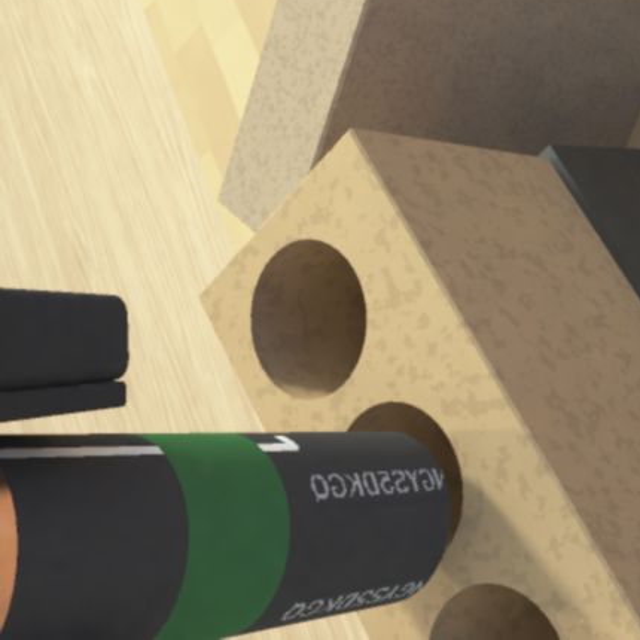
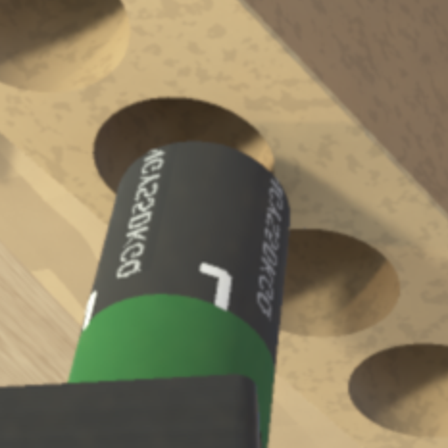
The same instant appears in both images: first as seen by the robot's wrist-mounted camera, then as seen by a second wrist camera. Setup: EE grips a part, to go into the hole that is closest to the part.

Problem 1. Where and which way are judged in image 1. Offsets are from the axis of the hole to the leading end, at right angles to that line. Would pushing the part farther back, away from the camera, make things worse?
No
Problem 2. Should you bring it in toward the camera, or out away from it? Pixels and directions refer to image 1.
Out away from it
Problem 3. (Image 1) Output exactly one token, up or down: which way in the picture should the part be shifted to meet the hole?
up
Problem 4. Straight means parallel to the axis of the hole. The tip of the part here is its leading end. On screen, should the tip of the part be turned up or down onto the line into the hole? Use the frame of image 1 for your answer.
up
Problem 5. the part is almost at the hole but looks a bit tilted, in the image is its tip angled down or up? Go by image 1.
its tip is angled down.
